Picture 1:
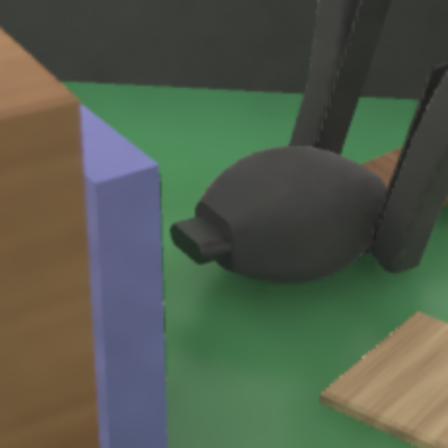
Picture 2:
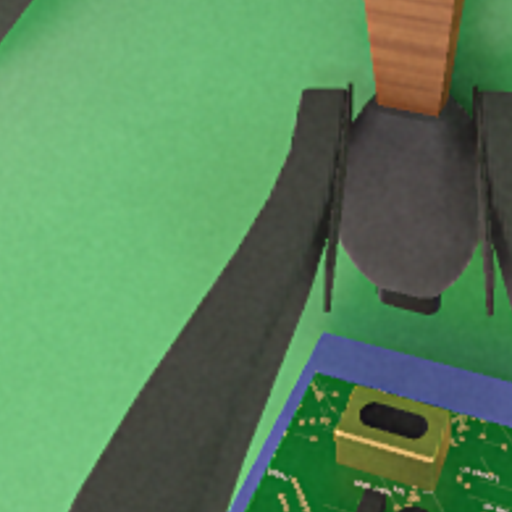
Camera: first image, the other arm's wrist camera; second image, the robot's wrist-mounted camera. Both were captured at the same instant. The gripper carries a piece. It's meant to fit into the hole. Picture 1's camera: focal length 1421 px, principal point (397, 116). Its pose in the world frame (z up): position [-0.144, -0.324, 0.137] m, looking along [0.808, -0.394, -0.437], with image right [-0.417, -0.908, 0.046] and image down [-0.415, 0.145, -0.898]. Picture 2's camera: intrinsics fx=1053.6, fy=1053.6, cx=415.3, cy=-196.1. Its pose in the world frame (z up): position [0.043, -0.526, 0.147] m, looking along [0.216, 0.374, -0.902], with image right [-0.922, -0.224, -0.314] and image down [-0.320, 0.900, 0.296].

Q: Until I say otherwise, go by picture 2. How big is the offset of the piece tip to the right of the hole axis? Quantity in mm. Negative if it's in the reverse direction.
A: +3
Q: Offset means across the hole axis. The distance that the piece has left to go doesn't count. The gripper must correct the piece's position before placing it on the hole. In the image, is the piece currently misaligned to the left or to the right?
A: To the right
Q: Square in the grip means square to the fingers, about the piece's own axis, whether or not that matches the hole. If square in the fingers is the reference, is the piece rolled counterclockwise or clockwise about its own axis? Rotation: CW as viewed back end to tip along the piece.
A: Clockwise
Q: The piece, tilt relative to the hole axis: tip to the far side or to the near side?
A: Near side
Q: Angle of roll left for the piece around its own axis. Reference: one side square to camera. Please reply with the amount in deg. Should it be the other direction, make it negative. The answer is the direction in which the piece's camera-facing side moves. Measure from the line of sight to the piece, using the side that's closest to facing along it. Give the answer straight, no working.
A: +18
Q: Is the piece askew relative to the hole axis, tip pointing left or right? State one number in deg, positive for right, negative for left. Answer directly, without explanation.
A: -1
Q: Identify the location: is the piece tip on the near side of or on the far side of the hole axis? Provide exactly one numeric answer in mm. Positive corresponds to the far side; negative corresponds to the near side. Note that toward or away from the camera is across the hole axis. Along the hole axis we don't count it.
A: +10
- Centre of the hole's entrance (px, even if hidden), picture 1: (108, 215)
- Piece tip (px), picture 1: (185, 244)
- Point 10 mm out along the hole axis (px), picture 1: (163, 198)
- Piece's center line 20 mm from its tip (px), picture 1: (283, 215)
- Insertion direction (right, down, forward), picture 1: [-0.78, 0.24, -0.57]
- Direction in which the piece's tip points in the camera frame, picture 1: [-0.78, 0.20, -0.59]
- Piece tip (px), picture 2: (409, 301)
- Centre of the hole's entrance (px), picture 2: (393, 420)
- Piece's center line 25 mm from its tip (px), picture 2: (411, 173)
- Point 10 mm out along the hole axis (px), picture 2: (393, 372)
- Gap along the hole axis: 15 mm
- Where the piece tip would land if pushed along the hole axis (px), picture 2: (409, 368)
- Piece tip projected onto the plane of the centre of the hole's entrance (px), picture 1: (108, 269)
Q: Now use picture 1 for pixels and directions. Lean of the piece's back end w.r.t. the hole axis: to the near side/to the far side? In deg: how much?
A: 1° to the far side
